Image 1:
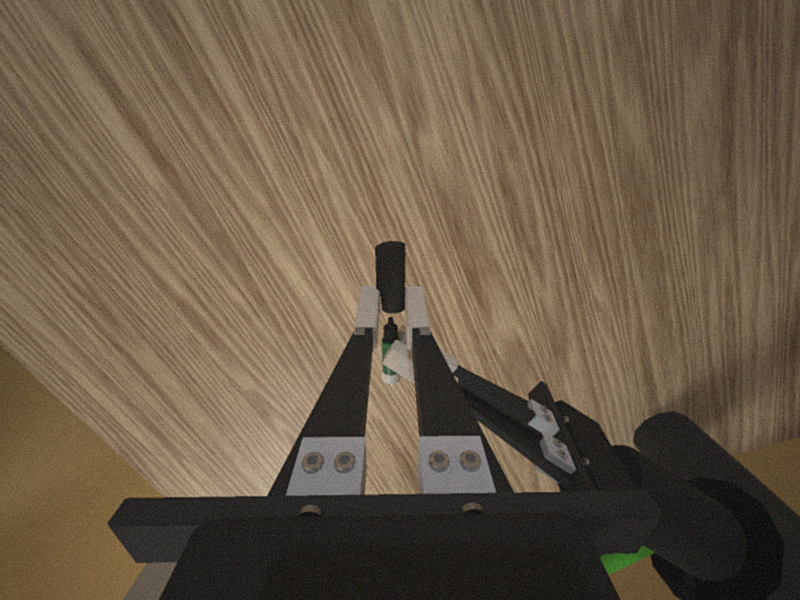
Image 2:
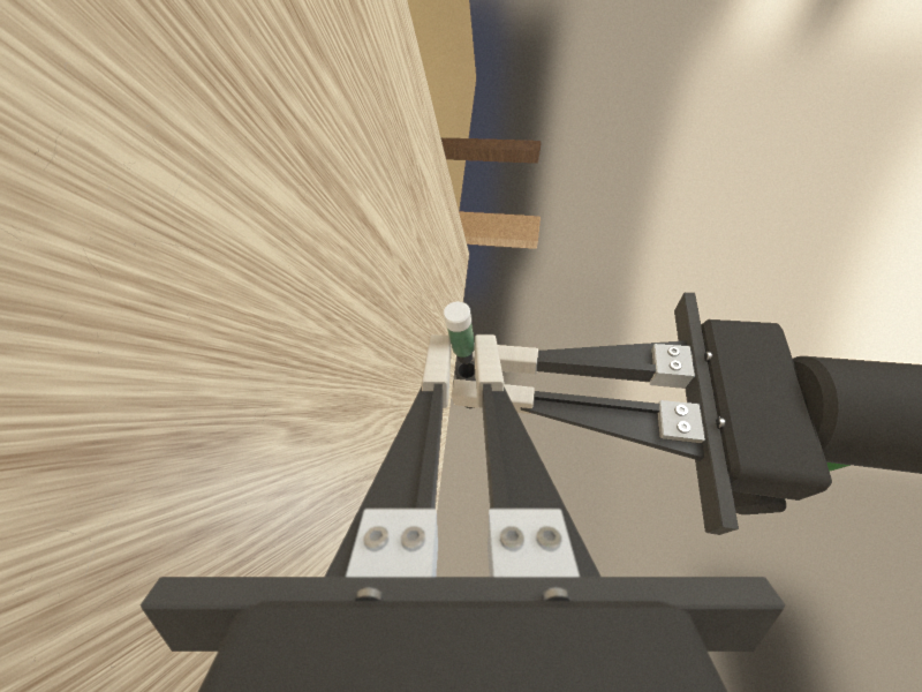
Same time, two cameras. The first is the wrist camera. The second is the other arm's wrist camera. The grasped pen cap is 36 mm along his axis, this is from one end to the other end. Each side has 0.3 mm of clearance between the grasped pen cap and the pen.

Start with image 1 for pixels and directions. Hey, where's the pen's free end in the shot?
(390, 317)
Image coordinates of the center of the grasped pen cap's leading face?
(393, 308)
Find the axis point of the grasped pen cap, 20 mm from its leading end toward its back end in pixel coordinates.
(392, 274)
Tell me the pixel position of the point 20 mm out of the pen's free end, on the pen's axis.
(390, 284)
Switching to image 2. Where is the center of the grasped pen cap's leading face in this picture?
(467, 370)
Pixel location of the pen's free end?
(466, 362)
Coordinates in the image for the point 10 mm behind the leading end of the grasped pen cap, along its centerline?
(468, 379)
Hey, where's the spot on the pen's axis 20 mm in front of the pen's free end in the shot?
(470, 380)
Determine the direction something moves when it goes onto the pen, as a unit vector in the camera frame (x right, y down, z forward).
[-0.11, -0.53, -0.84]
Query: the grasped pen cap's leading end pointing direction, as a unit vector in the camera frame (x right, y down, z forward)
[-0.08, -0.53, -0.84]
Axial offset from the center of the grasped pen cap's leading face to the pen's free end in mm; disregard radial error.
6 mm
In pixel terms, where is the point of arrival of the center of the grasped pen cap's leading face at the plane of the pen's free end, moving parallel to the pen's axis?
(465, 364)
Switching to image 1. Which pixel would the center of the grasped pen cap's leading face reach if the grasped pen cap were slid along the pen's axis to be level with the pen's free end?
(393, 317)
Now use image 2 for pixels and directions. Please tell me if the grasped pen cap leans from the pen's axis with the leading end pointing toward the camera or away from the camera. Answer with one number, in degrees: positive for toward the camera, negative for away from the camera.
0
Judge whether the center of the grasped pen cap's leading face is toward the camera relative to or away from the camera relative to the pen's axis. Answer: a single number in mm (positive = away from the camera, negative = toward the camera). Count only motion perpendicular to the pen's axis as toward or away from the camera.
-1
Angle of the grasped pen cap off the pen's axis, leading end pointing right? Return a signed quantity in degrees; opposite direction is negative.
2
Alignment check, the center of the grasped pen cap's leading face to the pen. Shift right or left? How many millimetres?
1 mm right
